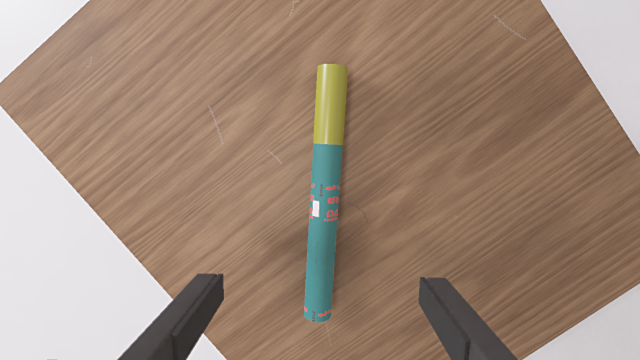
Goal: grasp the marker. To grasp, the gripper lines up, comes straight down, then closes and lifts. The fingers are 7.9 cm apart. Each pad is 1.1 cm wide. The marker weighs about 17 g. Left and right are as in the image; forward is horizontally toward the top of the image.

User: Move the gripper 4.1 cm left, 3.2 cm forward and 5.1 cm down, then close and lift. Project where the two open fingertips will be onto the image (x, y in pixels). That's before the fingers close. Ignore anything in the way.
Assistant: (178, 187) and (318, 189)

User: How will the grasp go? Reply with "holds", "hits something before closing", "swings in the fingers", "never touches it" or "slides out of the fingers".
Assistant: hits something before closing
